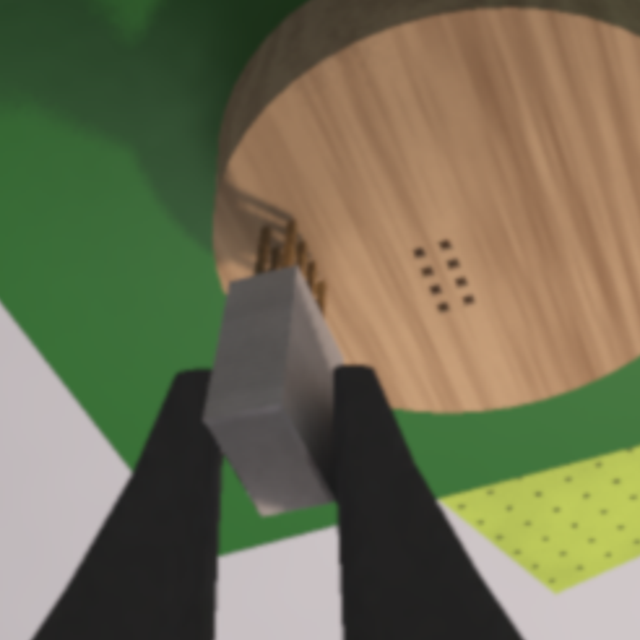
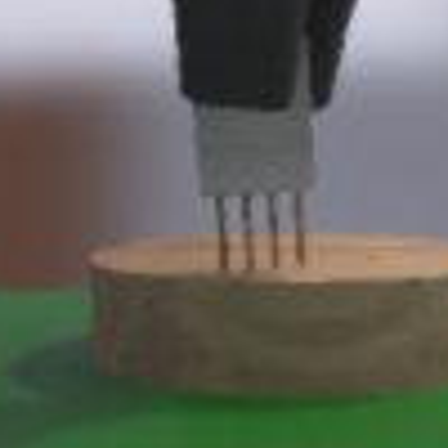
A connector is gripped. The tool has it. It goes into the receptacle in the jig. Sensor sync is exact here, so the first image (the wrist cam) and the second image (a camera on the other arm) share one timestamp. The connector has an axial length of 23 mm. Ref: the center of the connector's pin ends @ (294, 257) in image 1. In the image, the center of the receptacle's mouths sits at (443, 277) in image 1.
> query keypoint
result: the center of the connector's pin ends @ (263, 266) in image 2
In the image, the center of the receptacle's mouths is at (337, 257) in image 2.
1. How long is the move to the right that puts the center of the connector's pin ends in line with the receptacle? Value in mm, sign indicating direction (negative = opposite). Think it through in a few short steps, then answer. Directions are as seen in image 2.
Tip at (263, 266), receptacle at (337, 257)
Gap along the axis ≈ 0.5 mm
Pushed straight in, it lands at (263, 270)
Its miss has a component of 73.7 px to the left
Scale that way ≈ 9.51 px/mm
Offset = 73.7 / 9.51 = 7.7 mm
=> 7.7
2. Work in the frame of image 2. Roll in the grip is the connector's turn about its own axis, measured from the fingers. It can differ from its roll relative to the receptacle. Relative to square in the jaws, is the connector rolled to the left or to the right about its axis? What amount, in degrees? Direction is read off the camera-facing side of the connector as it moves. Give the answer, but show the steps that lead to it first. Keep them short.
Across its tip, its midline runs from (221, 268) to (305, 263)
Square in the fingers, that would run from (224, 265) to (303, 266)
So it's rolled about 20° to the right
=> right, 20°
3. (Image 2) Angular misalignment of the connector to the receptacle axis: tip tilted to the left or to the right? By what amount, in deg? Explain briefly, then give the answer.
Tip at (263, 266)
10 mm back along its center line: (256, 167)
If it were straight, that would be at (262, 166)
The difference has a component of 5.6 px to the left
At about 10.15 px/mm, that's 5.6 / 10.15 = 0.6 mm
Its back end leans asin(0.6 / 10) = 3° that way, so its tip points to the right
=> right, 3°
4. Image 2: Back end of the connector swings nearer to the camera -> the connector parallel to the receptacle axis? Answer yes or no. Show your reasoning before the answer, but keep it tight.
If it were straight, the connector would be seen about 83° from end-on
It's seen about 78° from end-on
Its back end leans 83 - 78 = 5° nearer to the camera, so its tip points further from the camera
=> no
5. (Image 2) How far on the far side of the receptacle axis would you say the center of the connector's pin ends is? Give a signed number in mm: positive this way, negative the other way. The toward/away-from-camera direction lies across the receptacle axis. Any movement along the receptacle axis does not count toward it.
-12.2
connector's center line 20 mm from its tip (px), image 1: (274, 435)
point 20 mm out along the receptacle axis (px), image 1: (479, 458)
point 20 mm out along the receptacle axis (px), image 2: (336, 75)
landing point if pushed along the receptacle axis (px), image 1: (294, 253)
